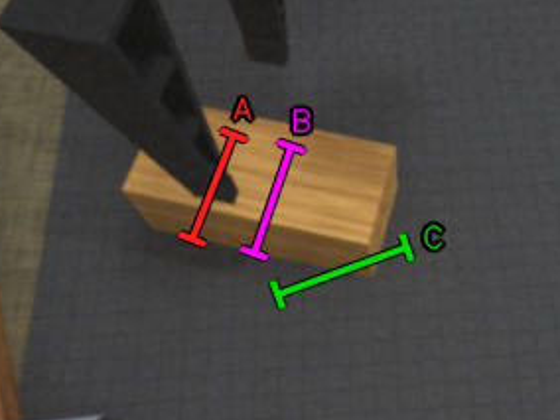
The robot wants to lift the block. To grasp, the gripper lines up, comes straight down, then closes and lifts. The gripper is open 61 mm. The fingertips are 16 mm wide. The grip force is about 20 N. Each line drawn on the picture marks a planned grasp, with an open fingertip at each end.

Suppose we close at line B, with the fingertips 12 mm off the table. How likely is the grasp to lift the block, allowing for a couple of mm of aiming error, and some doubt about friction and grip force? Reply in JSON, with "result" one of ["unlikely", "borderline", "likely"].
{"result": "likely"}
